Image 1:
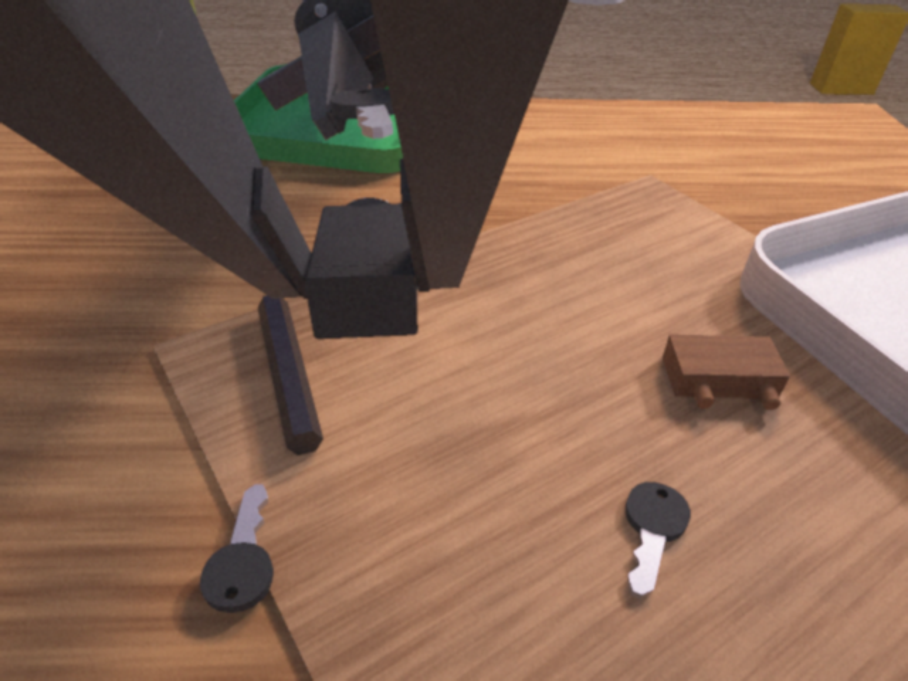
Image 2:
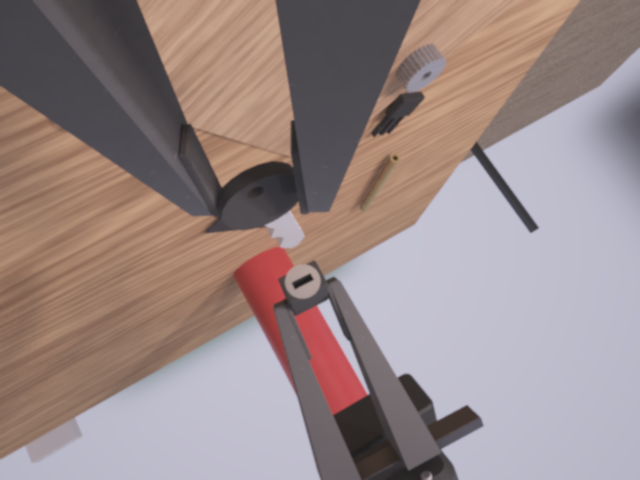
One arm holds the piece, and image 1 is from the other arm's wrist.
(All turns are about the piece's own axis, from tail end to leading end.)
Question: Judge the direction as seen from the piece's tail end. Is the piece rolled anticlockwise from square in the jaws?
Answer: yes
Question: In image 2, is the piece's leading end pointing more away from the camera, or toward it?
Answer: away
